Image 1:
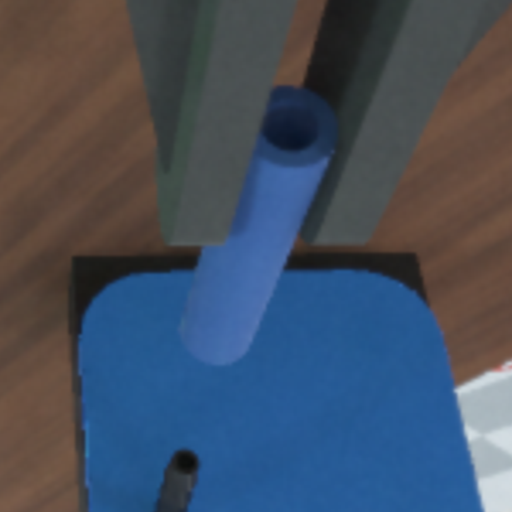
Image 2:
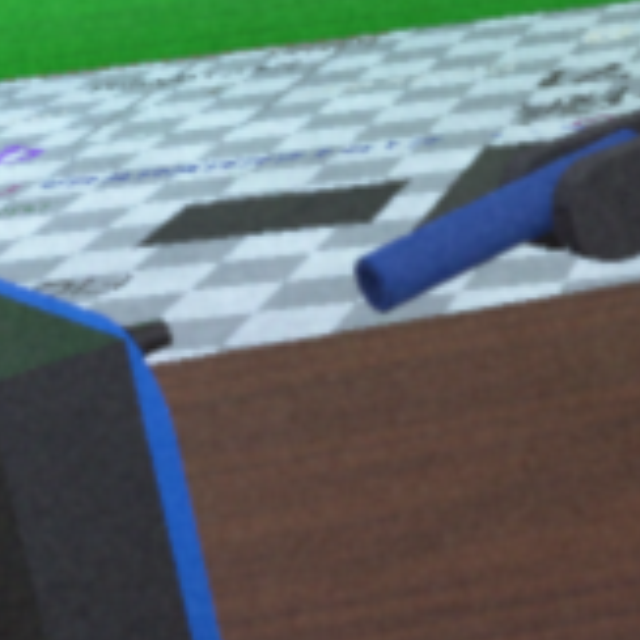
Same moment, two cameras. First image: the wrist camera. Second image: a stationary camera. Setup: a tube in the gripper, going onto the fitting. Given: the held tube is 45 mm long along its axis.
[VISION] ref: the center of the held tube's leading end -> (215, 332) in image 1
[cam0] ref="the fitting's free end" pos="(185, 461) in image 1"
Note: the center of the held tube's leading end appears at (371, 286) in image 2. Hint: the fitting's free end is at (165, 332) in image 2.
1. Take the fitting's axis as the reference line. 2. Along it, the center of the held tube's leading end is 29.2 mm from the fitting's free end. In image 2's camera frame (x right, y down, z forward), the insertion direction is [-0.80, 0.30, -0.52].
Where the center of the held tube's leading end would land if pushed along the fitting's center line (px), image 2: (169, 352)
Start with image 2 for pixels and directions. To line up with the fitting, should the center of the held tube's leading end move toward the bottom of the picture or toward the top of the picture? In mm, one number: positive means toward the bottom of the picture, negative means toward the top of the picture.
-2.5
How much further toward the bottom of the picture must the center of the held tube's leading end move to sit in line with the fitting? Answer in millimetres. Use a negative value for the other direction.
-2.5
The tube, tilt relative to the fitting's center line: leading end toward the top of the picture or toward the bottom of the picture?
Down
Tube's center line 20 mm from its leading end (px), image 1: (243, 255)
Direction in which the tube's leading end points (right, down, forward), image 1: [0.00, 0.47, 0.88]
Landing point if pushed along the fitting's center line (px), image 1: (183, 442)
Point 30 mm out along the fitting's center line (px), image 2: (372, 265)
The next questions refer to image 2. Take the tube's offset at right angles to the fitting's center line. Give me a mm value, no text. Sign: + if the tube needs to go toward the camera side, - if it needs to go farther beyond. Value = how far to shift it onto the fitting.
0.8
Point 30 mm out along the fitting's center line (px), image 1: (219, 349)
